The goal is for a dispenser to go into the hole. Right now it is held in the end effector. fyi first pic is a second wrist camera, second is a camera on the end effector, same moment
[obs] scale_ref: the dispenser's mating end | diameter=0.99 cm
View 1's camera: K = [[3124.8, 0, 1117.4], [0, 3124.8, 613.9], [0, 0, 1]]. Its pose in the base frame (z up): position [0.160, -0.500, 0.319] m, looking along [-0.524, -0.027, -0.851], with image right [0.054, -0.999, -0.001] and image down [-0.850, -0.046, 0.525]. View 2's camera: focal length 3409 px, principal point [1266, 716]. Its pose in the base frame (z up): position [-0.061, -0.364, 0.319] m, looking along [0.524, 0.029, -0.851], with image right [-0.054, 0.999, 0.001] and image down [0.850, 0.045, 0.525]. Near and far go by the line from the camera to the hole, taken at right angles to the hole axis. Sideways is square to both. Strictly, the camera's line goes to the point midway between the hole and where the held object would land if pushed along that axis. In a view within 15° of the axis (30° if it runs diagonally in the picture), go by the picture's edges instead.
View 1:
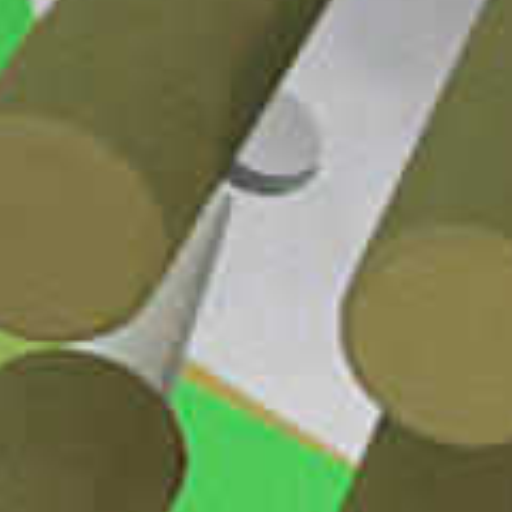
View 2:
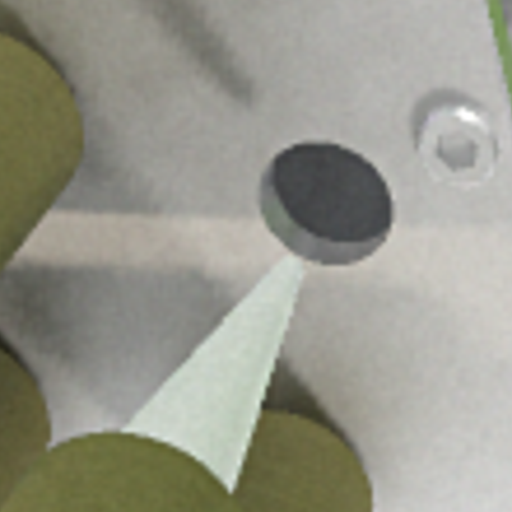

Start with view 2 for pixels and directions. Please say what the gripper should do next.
It's lined up and straight, so push it straight in.
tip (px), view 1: [223, 199]
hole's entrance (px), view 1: [260, 140]
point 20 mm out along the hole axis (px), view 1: [202, 238]
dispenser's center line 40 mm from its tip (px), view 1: [87, 429]
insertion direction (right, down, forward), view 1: [0.00, -0.53, 0.85]
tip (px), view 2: [290, 268]
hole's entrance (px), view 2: [325, 204]
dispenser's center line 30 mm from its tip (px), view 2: [183, 450]
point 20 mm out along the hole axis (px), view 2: [262, 311]
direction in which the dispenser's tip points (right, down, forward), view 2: [0.00, -0.53, 0.85]
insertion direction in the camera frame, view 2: [0.00, -0.53, 0.85]
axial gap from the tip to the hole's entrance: 12 mm
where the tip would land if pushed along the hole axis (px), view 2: [328, 203]
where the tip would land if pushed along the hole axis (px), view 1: [258, 140]
